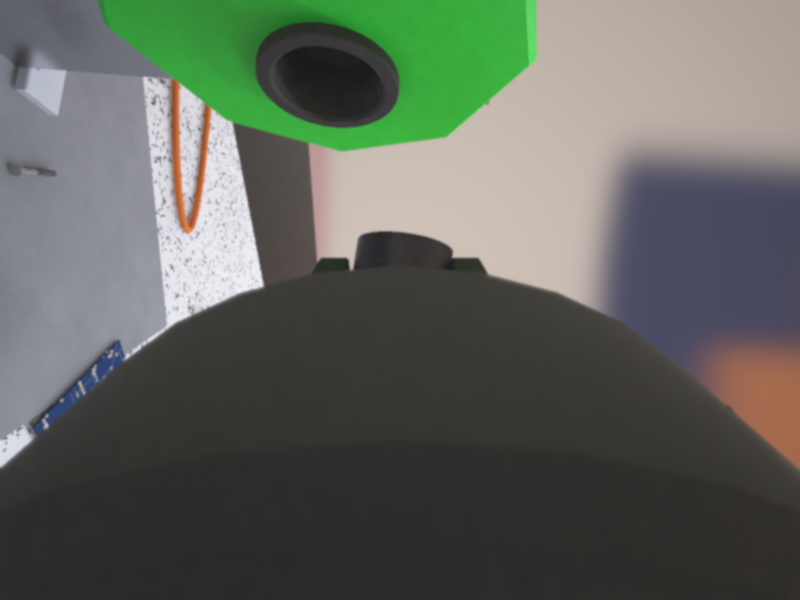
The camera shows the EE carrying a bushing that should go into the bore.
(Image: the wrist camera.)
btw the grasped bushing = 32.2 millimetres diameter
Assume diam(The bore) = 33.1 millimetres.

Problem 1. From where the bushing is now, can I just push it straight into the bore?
No. Swing the bushing's rear end 5.2° to the right, pivoting on its leading end. Shift the bushing 27.4 mm to the left and 16.1 mm nearer to the camera. Then guide it straight in.
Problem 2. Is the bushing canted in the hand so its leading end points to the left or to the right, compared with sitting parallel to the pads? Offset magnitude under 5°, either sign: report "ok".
right
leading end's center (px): x=405, y=247
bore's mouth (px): x=329, y=89
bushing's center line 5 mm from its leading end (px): x=403, y=261
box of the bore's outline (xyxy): [273, 48, 382, 120]
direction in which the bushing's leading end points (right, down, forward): [0.14, -0.98, 0.15]
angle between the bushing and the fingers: 58.5°
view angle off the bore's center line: 55.4°
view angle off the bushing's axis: 74.3°
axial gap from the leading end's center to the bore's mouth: 43.4 mm
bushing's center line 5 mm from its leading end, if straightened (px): x=404, y=261
